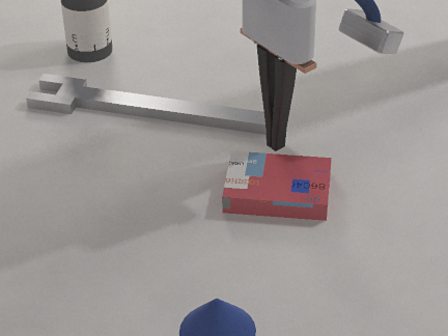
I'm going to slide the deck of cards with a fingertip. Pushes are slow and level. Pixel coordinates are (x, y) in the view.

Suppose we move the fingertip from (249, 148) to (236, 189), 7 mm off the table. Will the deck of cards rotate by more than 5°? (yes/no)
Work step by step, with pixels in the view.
In the view, it goes mostly down.
The center of mass is at (277, 184).
The push's line passes left of the center of mass.
Pushing down, left of the center of mass, turns it counterclockwise.
Answer: yes
